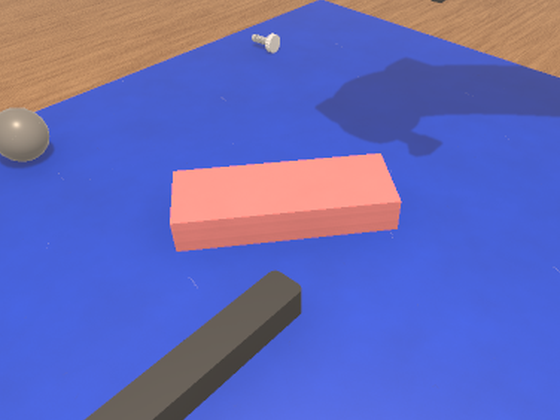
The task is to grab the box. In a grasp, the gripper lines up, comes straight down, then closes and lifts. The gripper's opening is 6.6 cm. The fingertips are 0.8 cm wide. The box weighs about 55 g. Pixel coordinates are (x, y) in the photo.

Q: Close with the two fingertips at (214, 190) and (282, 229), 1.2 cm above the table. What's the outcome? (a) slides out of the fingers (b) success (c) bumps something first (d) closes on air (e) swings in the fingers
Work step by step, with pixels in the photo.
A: Way in: a finger hits the box at (208, 179).
Answer: c
